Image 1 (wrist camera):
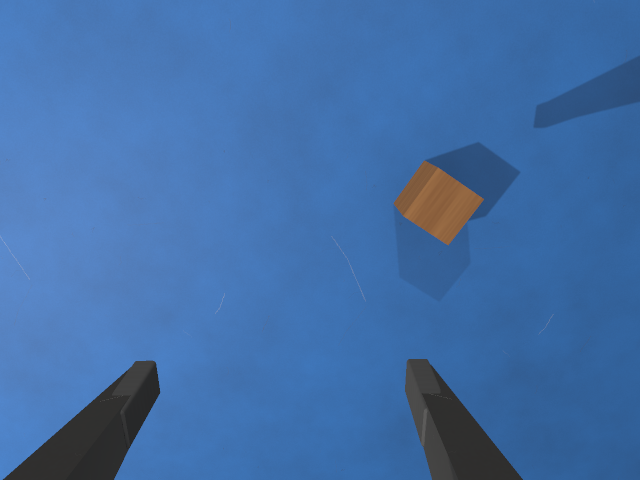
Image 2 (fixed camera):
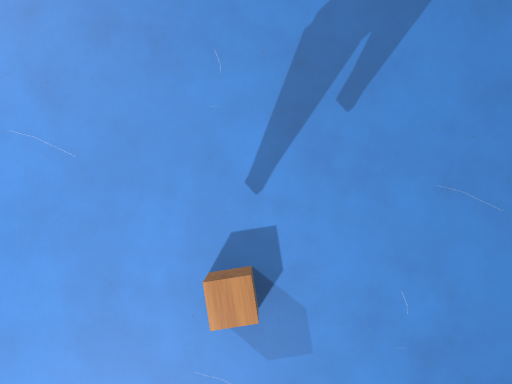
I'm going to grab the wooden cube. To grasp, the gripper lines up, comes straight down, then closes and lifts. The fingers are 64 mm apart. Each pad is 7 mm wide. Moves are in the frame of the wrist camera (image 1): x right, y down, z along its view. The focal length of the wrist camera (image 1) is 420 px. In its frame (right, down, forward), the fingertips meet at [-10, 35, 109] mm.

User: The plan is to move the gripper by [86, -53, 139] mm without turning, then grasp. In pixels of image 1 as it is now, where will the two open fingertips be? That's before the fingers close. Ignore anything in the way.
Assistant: [394, 210] and [502, 209]

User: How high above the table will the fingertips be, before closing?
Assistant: 19 mm

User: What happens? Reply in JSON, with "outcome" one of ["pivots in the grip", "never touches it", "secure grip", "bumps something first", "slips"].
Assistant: {"outcome": "secure grip"}

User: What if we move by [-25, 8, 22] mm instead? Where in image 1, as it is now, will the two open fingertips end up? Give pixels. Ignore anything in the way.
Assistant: [105, 380] and [310, 379]

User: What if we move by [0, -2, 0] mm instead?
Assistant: [158, 368] and [405, 367]

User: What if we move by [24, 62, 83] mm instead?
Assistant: [280, 453] and [421, 452]

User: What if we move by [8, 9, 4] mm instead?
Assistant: [196, 404] and [433, 402]

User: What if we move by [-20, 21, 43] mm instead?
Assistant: [148, 396] and [325, 395]

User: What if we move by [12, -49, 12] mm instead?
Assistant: [216, 193] and [439, 191]

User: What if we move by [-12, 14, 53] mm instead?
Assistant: [179, 369] and [345, 368]
